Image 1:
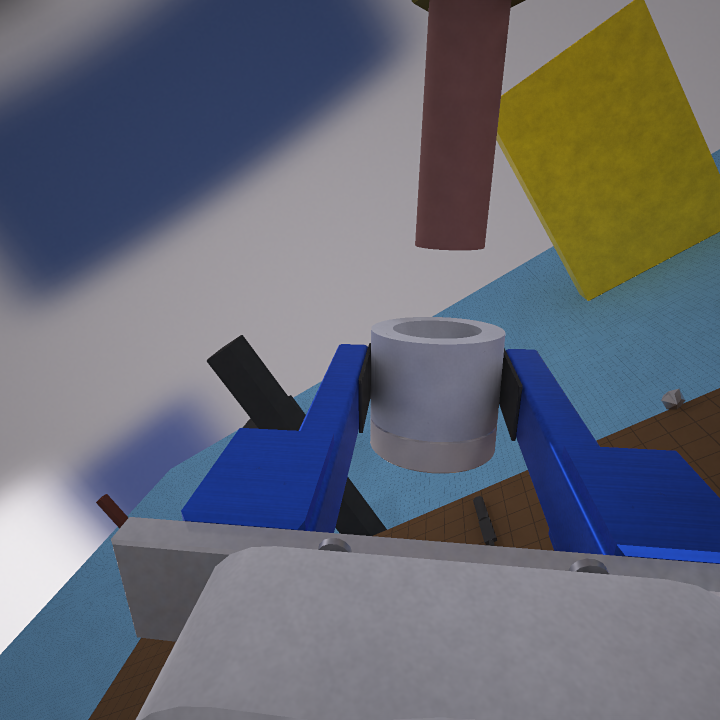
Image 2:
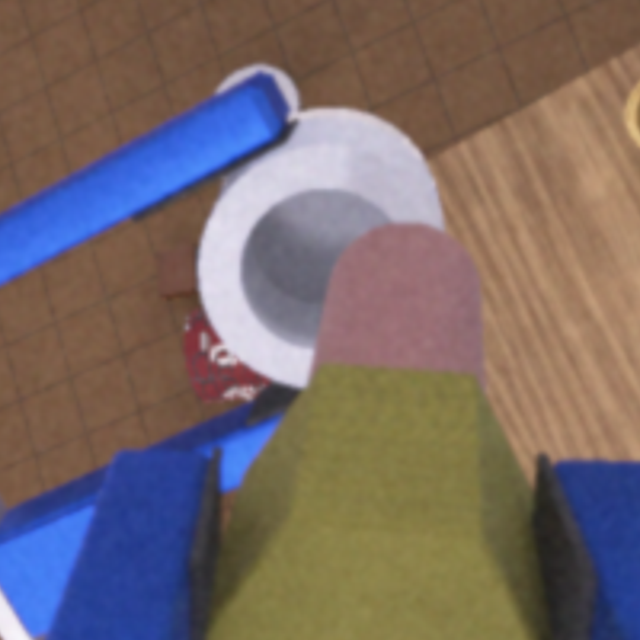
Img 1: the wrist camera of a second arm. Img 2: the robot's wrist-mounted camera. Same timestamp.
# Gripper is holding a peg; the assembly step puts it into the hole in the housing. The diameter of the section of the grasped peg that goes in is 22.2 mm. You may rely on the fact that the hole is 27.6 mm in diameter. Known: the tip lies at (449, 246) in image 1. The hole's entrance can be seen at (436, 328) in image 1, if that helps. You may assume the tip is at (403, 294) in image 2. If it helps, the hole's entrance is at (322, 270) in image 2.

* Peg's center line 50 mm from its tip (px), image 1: (464, 68)
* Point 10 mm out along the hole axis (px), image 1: (438, 297)
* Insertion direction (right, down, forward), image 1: [0.00, 0.96, 0.28]
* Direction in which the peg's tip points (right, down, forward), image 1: [-0.01, 0.94, 0.35]
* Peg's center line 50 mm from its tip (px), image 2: (392, 425)
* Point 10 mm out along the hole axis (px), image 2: (321, 286)
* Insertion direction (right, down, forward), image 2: [0.17, -0.38, 0.91]
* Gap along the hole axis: 24.8 mm
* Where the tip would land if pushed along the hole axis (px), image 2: (399, 254)
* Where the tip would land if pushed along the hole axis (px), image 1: (445, 321)
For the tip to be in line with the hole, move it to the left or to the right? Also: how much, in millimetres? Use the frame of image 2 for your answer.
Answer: Left, 12.3 mm
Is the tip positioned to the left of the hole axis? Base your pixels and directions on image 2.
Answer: No
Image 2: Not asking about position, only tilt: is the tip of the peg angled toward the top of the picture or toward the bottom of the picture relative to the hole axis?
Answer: Up
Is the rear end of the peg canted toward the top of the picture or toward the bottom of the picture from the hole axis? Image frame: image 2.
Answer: Down
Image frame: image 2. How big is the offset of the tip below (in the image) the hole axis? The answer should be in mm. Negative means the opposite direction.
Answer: -3.3
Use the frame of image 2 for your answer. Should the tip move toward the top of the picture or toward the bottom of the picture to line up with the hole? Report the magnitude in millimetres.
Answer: Down, 3.3 mm
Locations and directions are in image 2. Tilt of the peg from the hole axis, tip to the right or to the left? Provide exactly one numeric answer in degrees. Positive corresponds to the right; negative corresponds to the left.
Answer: +2.7
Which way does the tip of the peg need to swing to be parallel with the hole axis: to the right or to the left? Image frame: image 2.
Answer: Left
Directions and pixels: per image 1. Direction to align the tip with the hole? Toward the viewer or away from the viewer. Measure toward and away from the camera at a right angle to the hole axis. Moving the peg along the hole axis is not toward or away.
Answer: Toward
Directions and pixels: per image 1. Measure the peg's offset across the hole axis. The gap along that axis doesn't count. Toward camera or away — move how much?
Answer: 12.5 mm toward the camera.
